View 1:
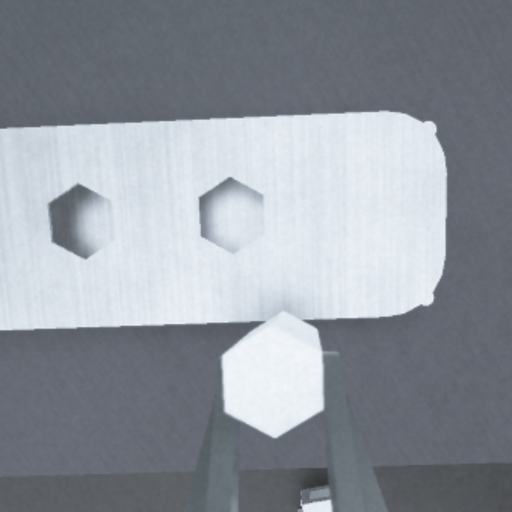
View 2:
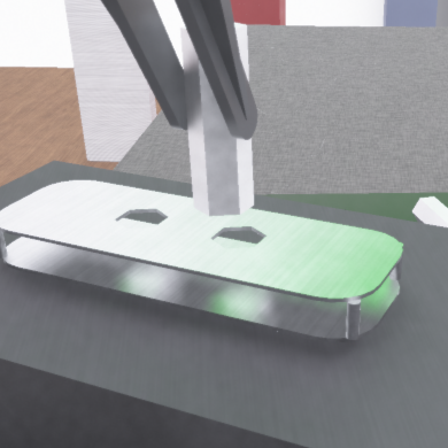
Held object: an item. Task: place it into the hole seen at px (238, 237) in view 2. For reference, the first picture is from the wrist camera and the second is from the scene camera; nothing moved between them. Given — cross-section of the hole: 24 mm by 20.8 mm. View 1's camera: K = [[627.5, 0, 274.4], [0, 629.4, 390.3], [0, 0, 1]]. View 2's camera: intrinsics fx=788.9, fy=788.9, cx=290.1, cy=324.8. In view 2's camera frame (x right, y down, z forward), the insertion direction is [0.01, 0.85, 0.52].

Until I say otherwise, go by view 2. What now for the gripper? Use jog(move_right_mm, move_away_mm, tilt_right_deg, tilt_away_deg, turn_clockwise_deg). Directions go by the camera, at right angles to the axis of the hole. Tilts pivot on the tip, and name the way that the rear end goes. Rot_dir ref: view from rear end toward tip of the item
jog(5.0, 41.6, 0, -3, 0)

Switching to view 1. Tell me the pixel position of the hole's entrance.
(231, 215)

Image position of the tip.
(284, 349)

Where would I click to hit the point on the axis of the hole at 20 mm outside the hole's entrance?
(225, 211)

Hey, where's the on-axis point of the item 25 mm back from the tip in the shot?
(281, 359)

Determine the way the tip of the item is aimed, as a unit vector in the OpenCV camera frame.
[0.05, -0.17, 0.98]

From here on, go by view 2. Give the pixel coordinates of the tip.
(224, 206)

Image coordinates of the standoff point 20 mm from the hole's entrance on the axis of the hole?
(236, 192)

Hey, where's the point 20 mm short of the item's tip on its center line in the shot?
(220, 151)

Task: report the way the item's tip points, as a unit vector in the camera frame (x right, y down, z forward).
[0.02, 0.88, 0.48]

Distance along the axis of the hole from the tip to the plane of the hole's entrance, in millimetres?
32 mm

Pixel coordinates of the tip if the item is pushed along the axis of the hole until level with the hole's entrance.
(228, 284)

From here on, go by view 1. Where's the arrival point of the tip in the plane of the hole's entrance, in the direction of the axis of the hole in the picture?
(285, 335)

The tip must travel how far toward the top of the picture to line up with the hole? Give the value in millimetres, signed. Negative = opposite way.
38

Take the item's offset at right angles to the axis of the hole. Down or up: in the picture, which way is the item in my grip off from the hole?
down
